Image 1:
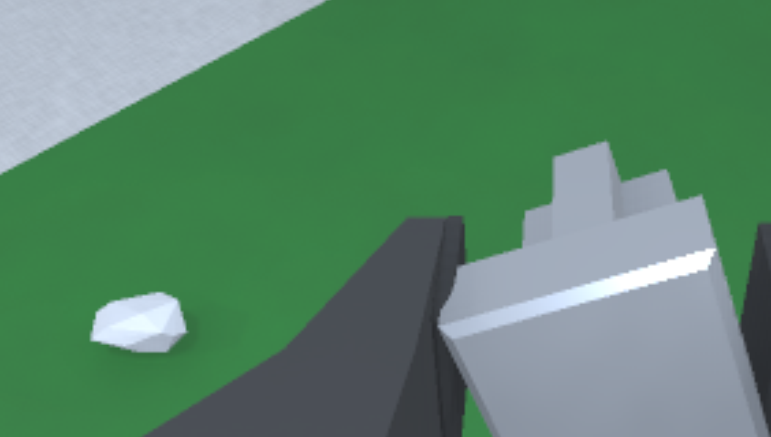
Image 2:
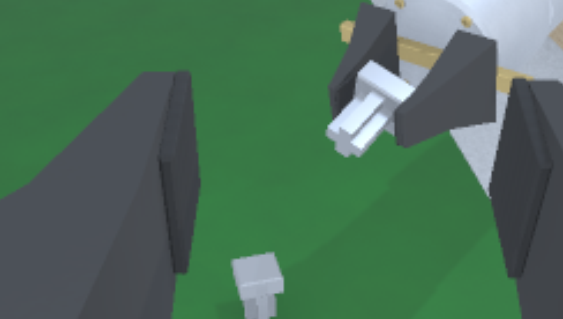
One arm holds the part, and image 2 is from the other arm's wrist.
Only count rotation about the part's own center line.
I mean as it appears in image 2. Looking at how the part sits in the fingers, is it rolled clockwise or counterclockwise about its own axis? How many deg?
clockwise, 20°
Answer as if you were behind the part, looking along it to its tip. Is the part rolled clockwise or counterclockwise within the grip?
counterclockwise
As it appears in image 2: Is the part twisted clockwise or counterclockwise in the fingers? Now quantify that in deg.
clockwise, 20°
